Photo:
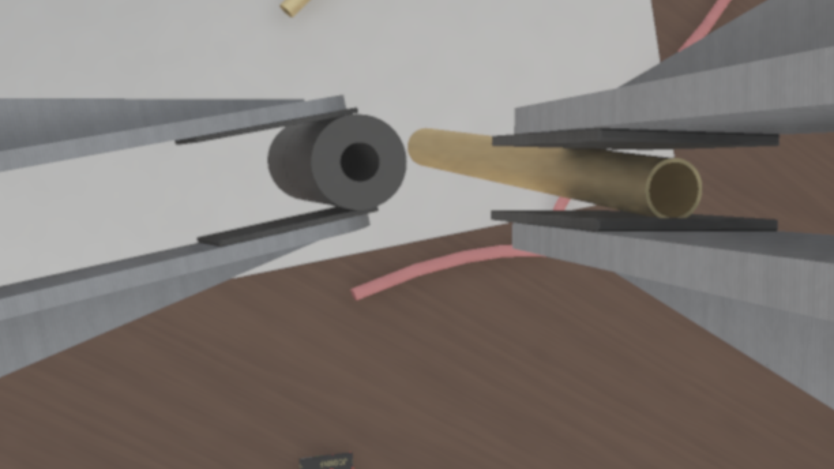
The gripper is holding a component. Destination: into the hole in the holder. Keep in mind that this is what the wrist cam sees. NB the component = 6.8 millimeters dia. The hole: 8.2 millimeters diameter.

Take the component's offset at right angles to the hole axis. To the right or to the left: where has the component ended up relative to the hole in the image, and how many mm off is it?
To the right, 2 mm
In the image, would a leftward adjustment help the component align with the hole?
Yes
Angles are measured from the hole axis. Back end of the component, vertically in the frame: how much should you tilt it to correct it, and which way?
3°, up
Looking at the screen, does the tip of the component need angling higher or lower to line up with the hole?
Lower
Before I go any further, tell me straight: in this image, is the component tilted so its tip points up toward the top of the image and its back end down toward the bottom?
Yes
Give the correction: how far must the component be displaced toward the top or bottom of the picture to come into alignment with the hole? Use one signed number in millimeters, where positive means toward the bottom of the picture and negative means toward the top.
+3 mm
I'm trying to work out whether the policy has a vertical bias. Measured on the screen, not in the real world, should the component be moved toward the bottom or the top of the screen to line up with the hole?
Bottom
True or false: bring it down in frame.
True
